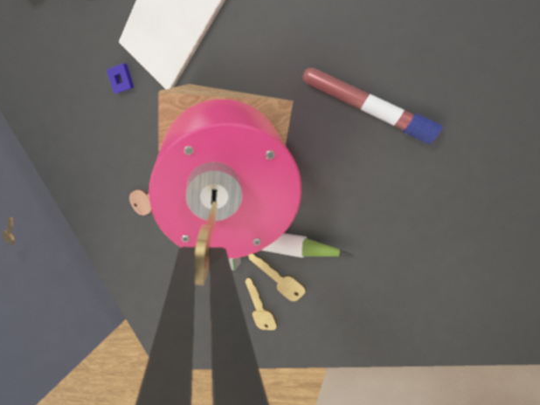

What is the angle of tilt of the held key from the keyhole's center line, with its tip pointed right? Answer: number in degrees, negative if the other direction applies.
8
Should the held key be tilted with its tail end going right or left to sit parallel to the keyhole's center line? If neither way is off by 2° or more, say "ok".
right
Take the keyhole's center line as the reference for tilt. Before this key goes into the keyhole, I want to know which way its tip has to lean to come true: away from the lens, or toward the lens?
Toward the lens
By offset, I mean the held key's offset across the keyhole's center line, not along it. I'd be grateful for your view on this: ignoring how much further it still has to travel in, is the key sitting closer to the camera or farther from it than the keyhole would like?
farther
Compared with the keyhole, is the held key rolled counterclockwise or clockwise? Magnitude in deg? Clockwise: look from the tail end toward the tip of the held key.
2° counterclockwise
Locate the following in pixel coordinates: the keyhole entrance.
x=214, y=196
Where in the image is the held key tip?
x=215, y=207
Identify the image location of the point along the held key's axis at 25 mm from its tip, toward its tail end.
x=208, y=232
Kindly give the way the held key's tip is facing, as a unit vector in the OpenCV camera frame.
[0.14, -0.41, 0.90]
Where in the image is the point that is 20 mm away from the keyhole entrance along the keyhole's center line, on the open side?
x=215, y=217
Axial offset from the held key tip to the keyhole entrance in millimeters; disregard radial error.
6.9 mm
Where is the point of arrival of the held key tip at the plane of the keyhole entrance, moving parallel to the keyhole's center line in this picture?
x=215, y=200
